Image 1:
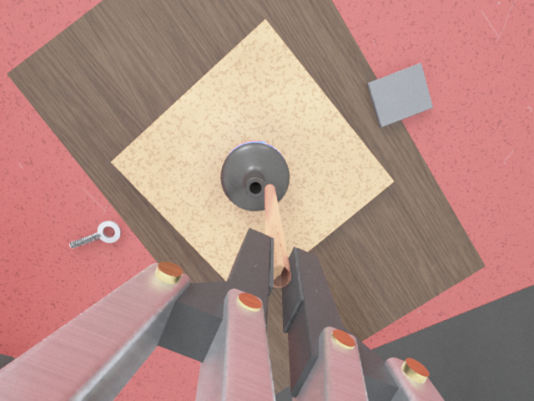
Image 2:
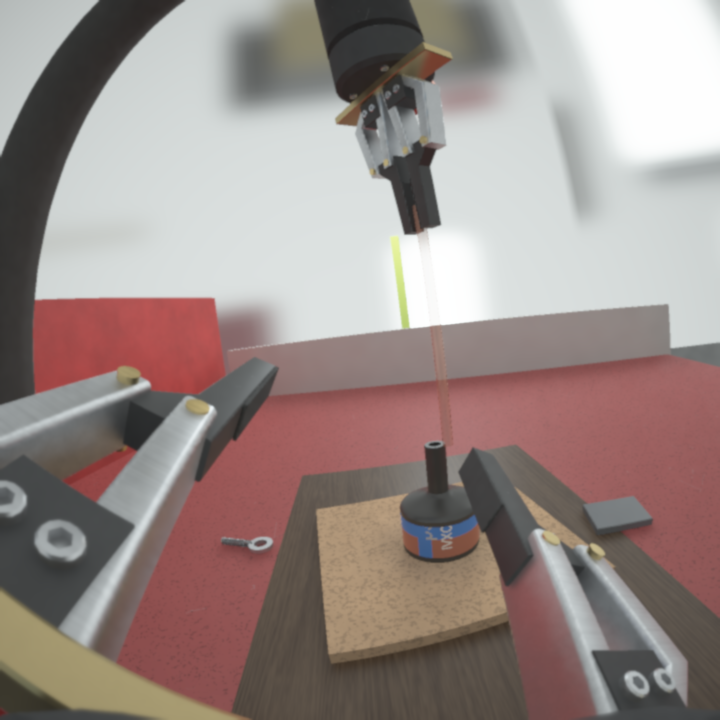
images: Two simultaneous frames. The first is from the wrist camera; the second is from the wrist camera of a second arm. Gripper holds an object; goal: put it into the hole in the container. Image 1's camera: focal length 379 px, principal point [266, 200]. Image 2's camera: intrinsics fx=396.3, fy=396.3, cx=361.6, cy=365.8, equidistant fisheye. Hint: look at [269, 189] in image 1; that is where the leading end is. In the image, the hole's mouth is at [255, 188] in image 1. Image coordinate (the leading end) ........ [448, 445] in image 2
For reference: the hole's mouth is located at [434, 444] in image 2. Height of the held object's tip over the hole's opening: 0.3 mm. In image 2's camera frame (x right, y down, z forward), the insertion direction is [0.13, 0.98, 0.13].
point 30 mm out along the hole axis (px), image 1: [255, 198]
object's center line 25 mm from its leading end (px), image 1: [270, 196]
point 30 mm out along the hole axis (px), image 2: [430, 396]
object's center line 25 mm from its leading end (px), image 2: [444, 404]
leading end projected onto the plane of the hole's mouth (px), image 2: [448, 445]
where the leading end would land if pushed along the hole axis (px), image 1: [269, 189]
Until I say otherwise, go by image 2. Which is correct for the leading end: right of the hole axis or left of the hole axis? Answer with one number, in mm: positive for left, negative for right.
-7.9
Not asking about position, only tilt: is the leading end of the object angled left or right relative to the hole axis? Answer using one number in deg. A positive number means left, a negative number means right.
-1
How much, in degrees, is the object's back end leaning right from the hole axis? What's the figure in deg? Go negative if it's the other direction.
-1
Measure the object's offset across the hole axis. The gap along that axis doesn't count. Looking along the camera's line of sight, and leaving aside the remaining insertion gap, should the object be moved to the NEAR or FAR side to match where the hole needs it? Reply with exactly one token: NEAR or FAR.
FAR
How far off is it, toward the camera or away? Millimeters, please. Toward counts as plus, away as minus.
+4.4 mm
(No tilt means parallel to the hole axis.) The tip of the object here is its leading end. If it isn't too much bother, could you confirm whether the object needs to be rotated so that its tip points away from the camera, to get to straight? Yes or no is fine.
Yes
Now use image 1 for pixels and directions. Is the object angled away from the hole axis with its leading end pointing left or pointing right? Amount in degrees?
1° right
